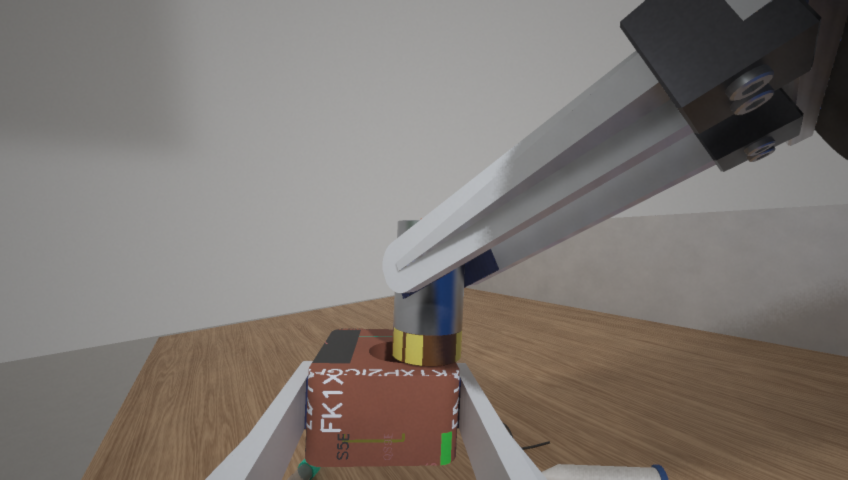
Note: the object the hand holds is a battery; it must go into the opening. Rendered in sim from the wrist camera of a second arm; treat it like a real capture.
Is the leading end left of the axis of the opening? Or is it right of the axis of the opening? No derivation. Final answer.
Right
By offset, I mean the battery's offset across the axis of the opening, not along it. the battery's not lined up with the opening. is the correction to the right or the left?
to the left
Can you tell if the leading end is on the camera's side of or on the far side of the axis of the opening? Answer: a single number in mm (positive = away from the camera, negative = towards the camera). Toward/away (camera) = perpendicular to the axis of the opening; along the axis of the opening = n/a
-5.5
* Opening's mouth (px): [403, 351]
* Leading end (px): [426, 354]
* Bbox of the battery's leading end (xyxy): [392, 344, 460, 367]
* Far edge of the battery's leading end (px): [425, 344]
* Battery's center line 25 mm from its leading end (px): [429, 288]
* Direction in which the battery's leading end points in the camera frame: [-0.04, 1.00, 0.00]
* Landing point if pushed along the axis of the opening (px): [426, 356]
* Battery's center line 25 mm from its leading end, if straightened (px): [429, 288]
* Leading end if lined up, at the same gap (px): [403, 349]
